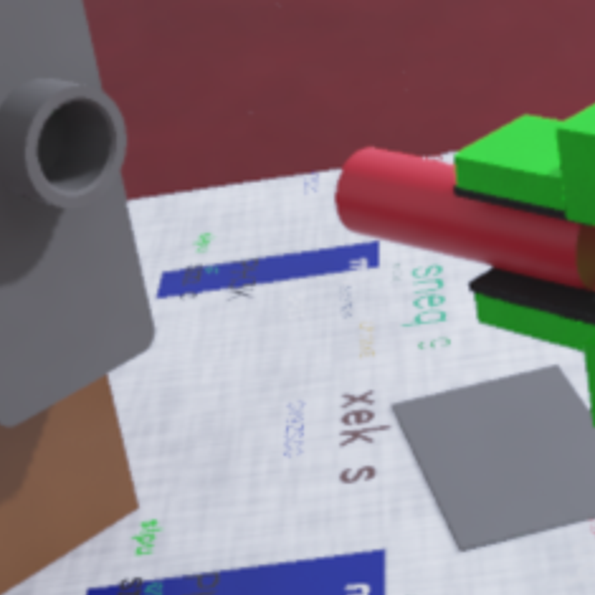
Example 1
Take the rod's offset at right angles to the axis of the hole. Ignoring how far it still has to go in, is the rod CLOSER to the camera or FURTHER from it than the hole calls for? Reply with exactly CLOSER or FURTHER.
FURTHER

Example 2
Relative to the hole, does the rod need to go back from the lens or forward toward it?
Forward toward the lens, 3.1 mm.

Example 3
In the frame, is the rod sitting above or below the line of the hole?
Above

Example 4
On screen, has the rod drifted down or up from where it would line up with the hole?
Up
